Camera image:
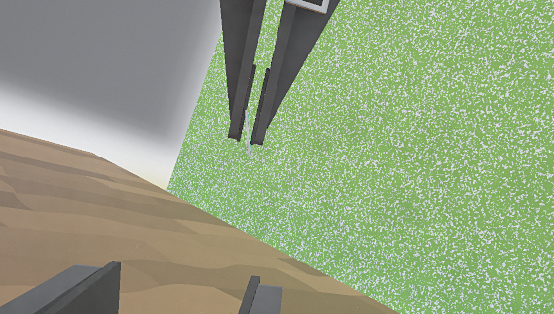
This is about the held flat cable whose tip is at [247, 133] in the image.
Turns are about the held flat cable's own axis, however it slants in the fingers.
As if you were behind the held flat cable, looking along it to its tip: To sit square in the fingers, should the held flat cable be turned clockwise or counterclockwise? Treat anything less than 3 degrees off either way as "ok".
Counterclockwise

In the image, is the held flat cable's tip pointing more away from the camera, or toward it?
Toward

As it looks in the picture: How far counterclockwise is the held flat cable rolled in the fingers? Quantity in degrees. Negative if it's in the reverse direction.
+16
